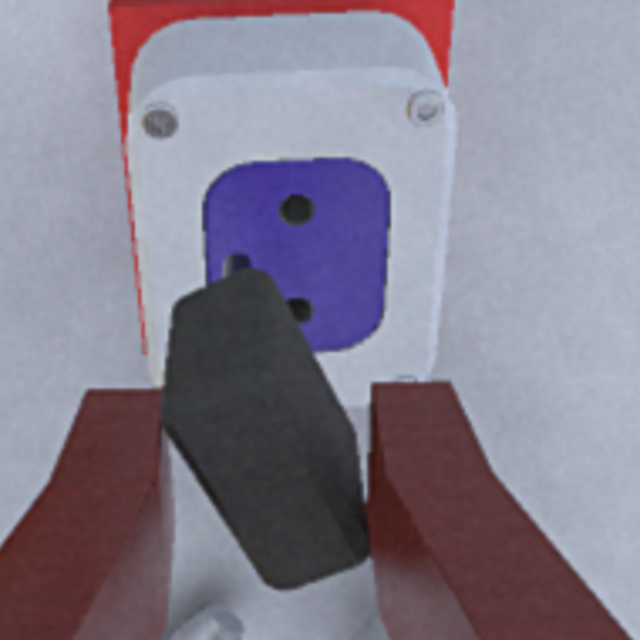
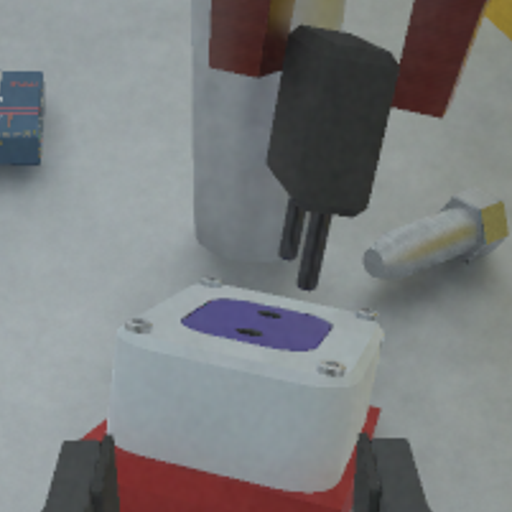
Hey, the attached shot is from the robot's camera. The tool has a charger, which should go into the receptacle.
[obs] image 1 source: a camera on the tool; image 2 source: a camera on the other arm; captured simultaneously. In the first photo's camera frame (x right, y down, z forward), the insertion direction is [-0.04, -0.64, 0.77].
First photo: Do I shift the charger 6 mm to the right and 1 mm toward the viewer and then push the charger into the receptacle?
Not yet. Swing the charger's back end 6.3 degrees away from the viewer, pivoting on its tip. Twist it 24.8 degrees clockwise, as seen from its back end. Then make that move, and guide it straight in.
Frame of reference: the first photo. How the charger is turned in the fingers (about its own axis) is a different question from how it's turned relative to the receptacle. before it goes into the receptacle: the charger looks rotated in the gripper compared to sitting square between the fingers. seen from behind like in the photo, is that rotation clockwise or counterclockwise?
counterclockwise
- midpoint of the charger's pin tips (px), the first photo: (265, 314)
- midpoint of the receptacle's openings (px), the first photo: (296, 262)
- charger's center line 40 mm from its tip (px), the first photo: (269, 467)
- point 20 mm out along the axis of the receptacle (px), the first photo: (306, 335)
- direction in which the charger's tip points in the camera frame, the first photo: [0.01, -0.56, 0.83]
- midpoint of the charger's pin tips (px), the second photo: (296, 272)
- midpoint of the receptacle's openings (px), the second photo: (260, 322)
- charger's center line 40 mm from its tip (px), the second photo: (336, 72)
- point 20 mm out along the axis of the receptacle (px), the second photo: (275, 229)
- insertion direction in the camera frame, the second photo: [-0.15, 0.91, 0.39]
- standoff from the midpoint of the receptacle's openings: 12 mm
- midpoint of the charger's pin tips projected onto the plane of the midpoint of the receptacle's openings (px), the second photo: (286, 326)
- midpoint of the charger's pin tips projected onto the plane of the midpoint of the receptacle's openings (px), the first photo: (261, 272)
